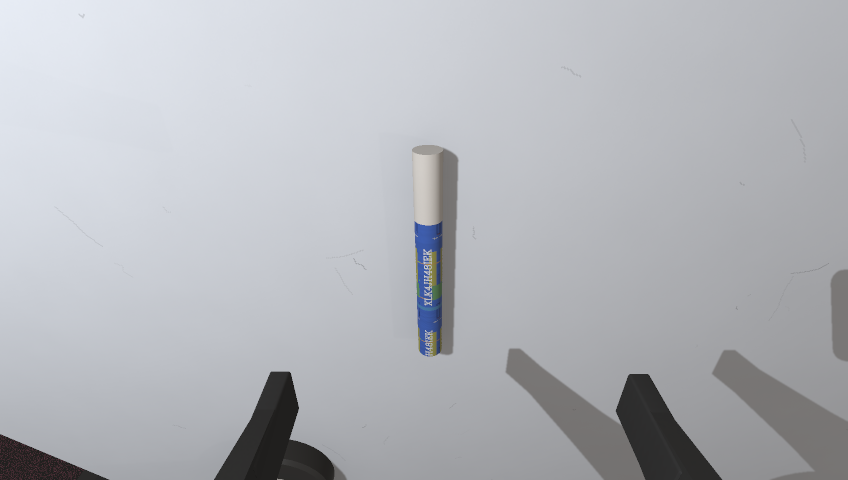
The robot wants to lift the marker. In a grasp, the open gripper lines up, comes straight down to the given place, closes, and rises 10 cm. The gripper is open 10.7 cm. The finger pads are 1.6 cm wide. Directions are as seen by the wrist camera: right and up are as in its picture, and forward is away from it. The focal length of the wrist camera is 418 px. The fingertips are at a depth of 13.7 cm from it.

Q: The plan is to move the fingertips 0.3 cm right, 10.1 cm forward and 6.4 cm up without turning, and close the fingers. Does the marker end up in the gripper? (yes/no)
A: yes

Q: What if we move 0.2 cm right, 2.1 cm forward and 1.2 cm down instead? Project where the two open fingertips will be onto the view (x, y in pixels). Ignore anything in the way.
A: [318, 403] and [600, 405]

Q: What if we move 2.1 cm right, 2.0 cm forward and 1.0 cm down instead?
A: [367, 397] and [651, 399]

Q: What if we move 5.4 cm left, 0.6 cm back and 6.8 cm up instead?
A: [116, 181] and [456, 182]

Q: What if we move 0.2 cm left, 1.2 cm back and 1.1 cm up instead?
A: [276, 368] and [632, 371]

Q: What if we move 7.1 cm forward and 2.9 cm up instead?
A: [339, 281] and [554, 282]

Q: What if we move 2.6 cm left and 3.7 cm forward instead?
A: [259, 357] and [515, 359]
